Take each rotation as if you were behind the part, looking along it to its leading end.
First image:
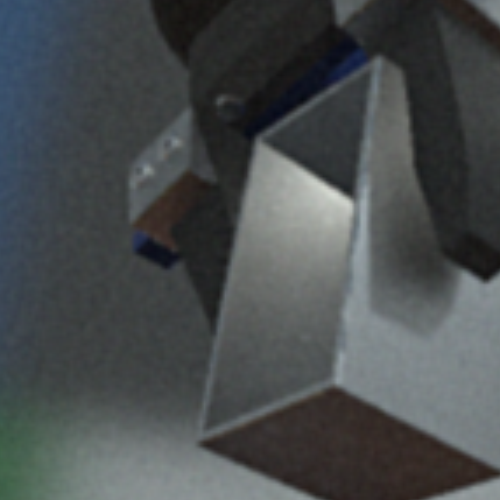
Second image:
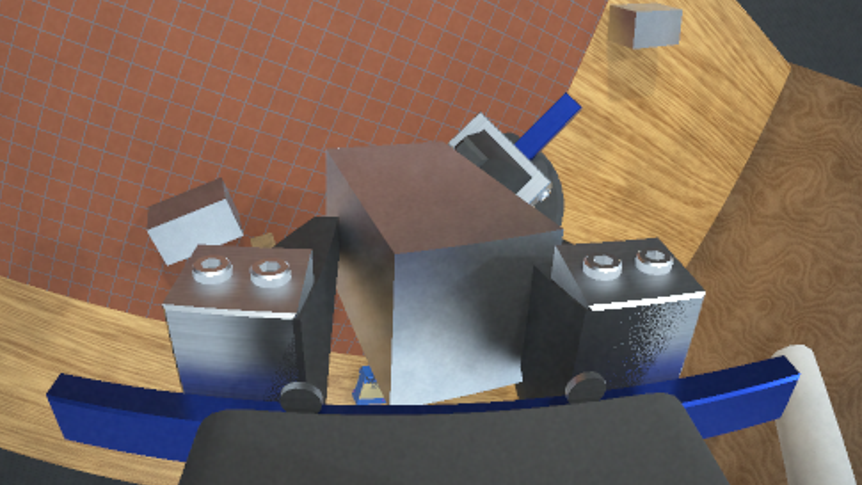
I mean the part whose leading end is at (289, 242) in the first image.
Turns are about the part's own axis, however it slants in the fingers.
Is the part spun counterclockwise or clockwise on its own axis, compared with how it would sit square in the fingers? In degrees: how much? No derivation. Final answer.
Counterclockwise, 16°

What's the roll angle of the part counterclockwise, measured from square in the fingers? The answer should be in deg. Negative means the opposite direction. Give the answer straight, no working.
+16
